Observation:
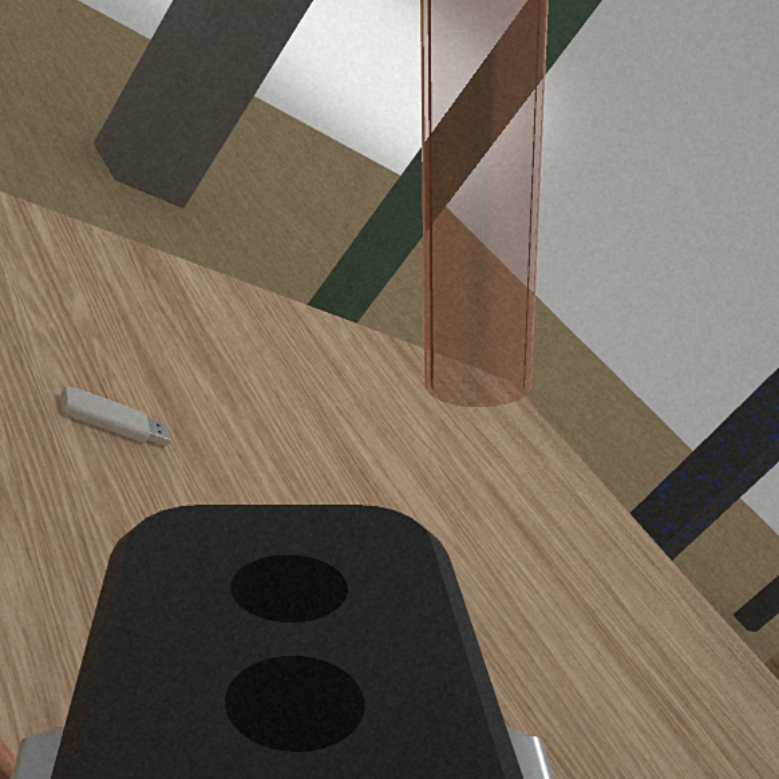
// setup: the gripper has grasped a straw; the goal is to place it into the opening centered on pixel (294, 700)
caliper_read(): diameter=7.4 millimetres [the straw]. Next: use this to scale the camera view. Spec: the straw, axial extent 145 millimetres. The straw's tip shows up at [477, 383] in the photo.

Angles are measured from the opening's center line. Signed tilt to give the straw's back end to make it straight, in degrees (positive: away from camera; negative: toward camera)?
+3°
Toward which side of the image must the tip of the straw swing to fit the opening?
Left
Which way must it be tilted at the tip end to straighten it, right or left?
left
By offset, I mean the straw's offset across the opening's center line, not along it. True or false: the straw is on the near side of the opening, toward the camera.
False
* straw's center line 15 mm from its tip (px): [480, 172]
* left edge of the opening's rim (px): [226, 693]
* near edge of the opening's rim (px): [285, 751]
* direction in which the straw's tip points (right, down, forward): [0.09, 0.89, 0.44]
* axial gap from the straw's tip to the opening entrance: 19.5 mm
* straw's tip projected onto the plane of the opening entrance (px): [454, 610]
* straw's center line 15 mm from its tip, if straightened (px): [498, 169]
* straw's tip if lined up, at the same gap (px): [299, 449]
